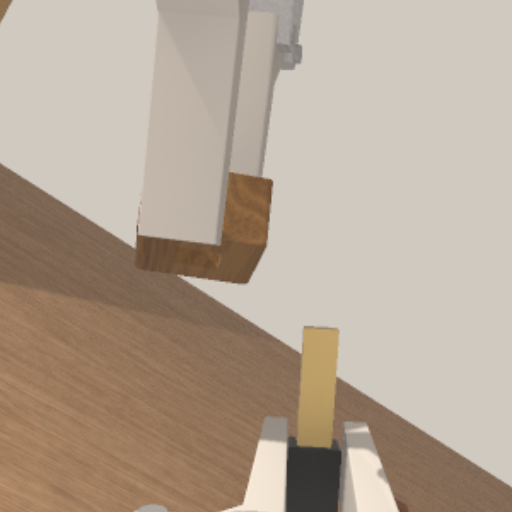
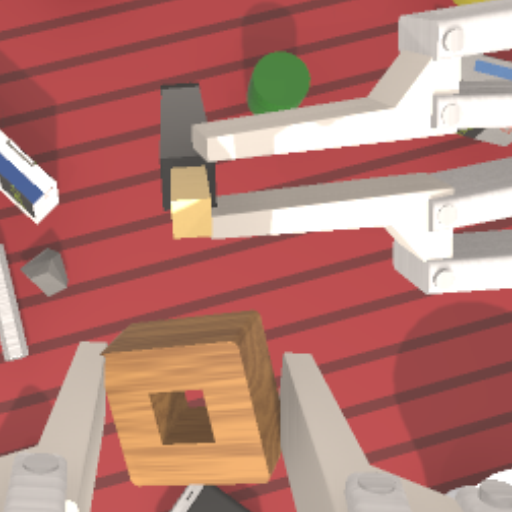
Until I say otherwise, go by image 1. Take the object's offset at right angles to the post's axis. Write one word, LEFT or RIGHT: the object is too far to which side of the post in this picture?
LEFT
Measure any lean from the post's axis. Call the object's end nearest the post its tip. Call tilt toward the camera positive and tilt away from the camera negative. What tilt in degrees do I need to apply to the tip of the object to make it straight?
-20°
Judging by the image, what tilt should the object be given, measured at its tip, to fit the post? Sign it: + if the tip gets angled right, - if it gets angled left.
2°
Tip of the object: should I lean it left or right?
Right.
